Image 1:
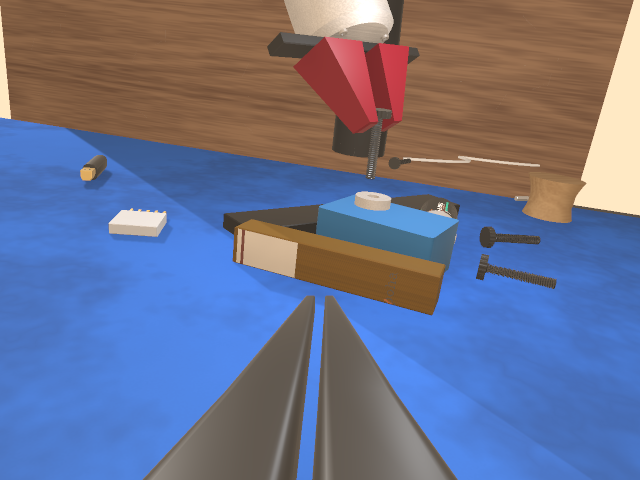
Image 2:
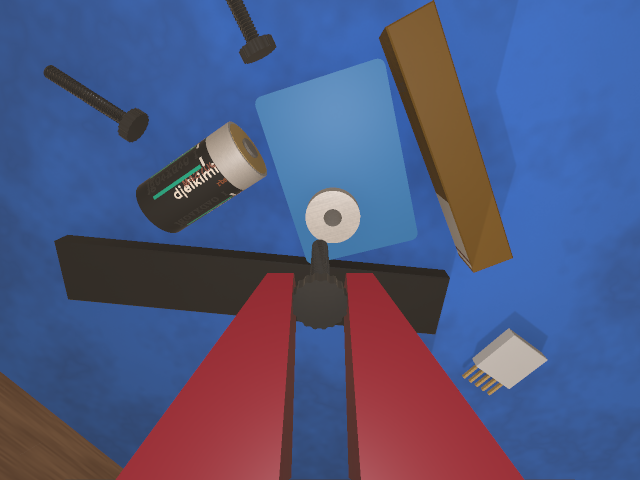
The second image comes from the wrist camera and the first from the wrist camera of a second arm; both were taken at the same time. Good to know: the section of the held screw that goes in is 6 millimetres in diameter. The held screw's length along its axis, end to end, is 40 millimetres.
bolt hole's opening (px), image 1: (373, 196)
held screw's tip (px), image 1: (370, 178)
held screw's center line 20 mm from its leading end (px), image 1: (374, 144)
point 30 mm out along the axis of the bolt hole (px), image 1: (381, 144)
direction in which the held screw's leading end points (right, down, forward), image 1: [-0.09, 0.92, 0.37]
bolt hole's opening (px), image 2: (332, 217)
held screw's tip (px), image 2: (319, 246)
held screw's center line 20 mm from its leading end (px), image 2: (319, 270)
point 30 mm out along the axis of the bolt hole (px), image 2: (331, 249)
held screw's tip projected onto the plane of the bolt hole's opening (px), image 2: (320, 238)
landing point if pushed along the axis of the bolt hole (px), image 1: (368, 192)
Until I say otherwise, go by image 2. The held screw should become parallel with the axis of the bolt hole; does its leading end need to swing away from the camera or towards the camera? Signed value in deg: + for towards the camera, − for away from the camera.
1
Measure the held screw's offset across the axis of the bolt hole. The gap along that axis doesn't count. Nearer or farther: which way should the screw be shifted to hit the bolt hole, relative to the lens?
Nearer
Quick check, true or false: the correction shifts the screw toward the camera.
True
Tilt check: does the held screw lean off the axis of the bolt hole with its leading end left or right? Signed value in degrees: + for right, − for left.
-2
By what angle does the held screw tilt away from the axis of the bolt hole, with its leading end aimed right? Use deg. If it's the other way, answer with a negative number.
-2
